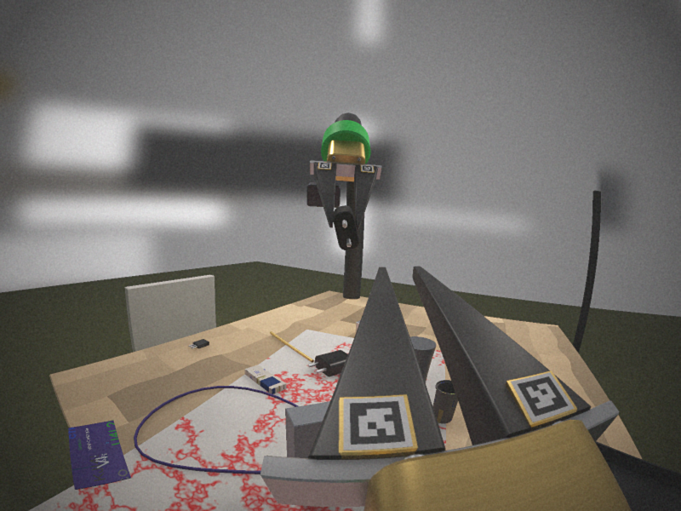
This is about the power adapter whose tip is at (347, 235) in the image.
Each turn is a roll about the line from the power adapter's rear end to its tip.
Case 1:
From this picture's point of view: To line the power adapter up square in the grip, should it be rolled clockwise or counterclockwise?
Clockwise
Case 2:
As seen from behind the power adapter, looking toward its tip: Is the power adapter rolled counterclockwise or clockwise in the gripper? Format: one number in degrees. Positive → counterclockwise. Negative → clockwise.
-16
